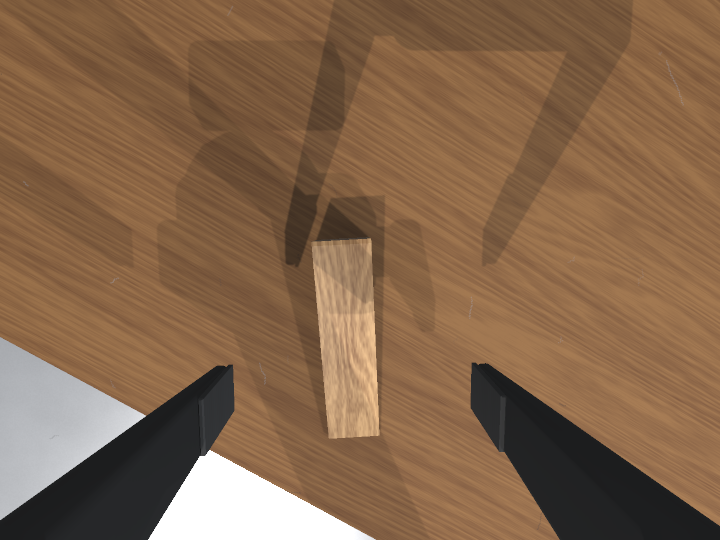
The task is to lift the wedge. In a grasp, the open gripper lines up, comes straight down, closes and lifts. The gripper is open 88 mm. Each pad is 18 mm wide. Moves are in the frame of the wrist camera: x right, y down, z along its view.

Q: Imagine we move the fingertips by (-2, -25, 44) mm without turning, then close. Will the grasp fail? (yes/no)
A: no

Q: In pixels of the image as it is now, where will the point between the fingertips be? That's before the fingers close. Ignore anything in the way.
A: (350, 307)

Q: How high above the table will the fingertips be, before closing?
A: 11 mm

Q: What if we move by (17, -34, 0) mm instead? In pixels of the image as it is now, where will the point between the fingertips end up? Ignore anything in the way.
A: (399, 294)

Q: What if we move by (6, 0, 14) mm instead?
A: (367, 376)

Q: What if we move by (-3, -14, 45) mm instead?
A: (347, 330)

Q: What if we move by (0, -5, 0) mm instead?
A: (353, 372)

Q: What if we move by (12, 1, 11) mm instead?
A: (382, 380)

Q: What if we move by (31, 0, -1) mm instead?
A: (437, 387)
